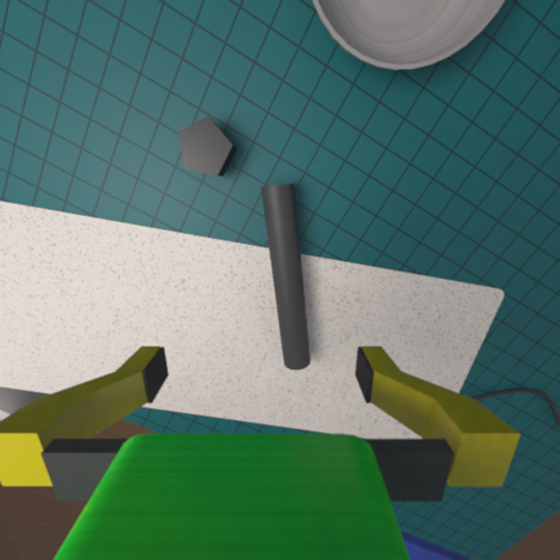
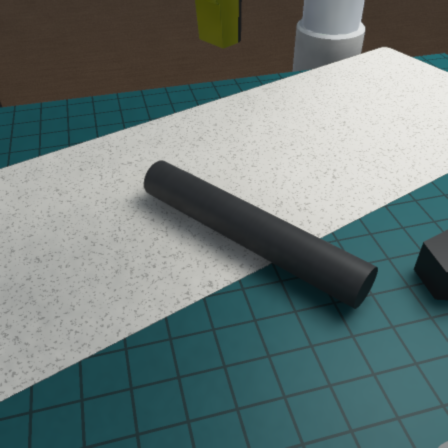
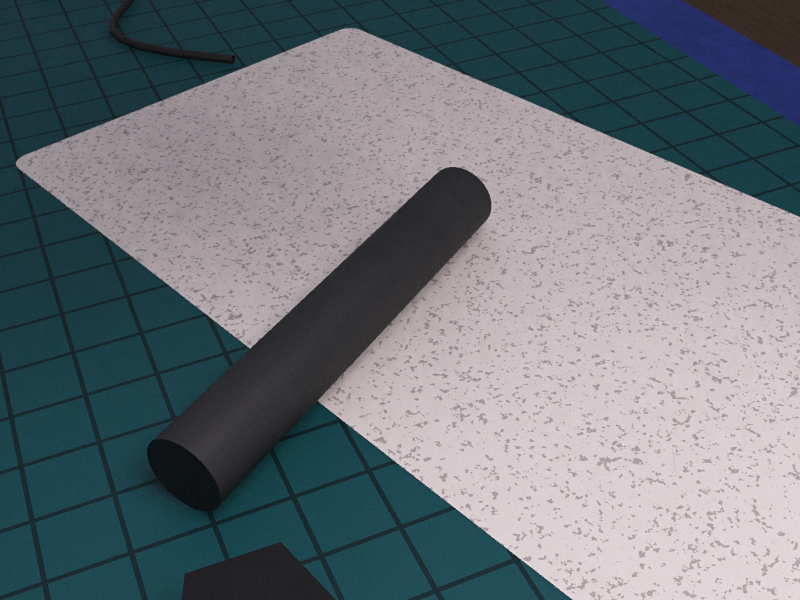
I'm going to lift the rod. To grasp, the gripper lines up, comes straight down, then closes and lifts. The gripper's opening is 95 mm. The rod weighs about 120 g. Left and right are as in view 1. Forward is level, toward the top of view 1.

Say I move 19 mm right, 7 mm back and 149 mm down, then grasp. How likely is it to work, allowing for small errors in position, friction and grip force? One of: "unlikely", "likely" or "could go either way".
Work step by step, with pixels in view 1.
Open fingertips: [242, 279] and [336, 279]
Their height above the table: 14 mm
Way in: clear.
The fingers overlap it by 16 mm from their tips.
Width at the pads: 31 mm
Once gripped, the pads press on it about 5° from head-on.
Weight: about 120 g
Center of mass: [288, 282], 3 mm horizontally from the middle of where it's gripped
The pads can hold that.
Answer: likely
